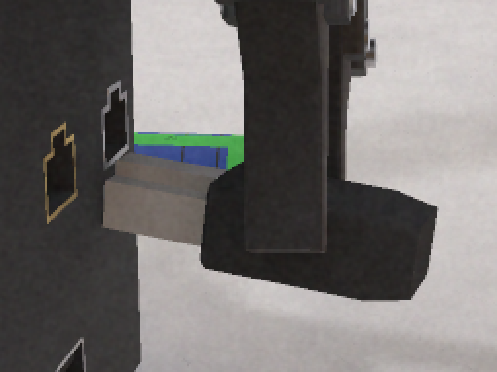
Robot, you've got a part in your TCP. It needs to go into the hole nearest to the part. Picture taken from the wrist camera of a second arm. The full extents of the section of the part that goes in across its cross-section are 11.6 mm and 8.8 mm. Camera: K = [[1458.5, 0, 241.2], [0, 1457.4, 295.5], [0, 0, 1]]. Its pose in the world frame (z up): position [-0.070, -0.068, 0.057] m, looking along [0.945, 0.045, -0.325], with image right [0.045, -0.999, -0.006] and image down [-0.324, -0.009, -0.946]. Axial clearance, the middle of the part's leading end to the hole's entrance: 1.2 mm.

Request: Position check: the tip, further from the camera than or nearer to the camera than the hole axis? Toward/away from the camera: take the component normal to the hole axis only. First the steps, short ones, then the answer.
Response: Tip at (118, 193), hole at (115, 130)
Gap along the axis ≈ 1.2 mm
Pushed straight in, it lands at (110, 193)
Its miss has a component of 3.4 px nearer to the camera
Scale that way ≈ 1.78 px/mm
Offset = 3.4 / 1.78 = 1.9 mm
=> Nearer
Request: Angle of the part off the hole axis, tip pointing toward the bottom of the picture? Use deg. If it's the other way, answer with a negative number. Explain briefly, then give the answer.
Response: Tip at (118, 193)
30 mm back along its center line: (325, 233)
If it were straight, that would be at (332, 201)
The difference has a component of 31.5 px toward the bottom of the picture
At about 7.38 px/mm, that's 31.5 / 7.38 = 4.3 mm
Its rear end leans asin(4.3 / 30) = 8° that way, so its tip points toward the top of the picture
=> -8
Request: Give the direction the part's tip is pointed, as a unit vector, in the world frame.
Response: [0.26, 0.96, 0.11]
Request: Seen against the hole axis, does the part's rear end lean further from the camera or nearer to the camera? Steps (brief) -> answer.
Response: If it were straight, the part would be seen about 76° from end-on
It's seen about 70° from end-on
Its rear end leans 76 - 70 = 6° nearer to the camera, so its tip points further from the camera
=> Nearer
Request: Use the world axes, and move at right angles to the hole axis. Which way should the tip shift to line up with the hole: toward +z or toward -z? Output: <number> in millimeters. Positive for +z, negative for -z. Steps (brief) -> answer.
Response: Move toward the bottom of the picture ≈ -8.9 mm, along [-0.24, 0.03, -0.97]
Move further from the camera ≈ 1.9 mm, along [0.96, -0.12, -0.24]
z: -8.9 × -0.97 + 1.9 × -0.24 = 8.2 mm
=> 8.2
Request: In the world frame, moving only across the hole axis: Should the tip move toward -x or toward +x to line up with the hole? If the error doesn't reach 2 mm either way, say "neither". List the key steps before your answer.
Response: Move toward the bottom of the picture ≈ -8.9 mm, along [-0.24, 0.03, -0.97]
Move further from the camera ≈ 1.9 mm, along [0.96, -0.12, -0.24]
x: -8.9 × -0.24 + 1.9 × 0.96 = 4.0 mm
=> +x
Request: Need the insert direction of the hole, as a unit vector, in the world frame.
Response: [0.12, 0.99, 0.00]
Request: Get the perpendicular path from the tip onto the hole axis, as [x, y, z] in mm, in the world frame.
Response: [4.0, -0.5, 8.1]
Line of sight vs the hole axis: 76°
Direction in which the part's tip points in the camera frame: [-0.95, -0.20, 0.25]
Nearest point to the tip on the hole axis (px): (123, 130)
